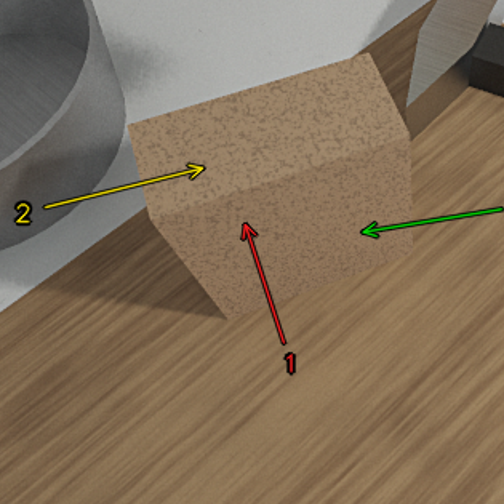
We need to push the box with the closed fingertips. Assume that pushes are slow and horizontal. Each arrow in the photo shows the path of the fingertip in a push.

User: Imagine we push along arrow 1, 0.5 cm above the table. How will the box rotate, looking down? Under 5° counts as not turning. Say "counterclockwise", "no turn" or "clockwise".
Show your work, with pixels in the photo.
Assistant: The push goes from [283, 343] to [245, 224].
In the photo, it goes mostly up.
The center of mass is at [291, 199]. Projected to the push's height, it's at [307, 243].
The push's line passes left of the center of mass.
Pushing up, left of the center of mass, turns it clockwise.
Answer: clockwise
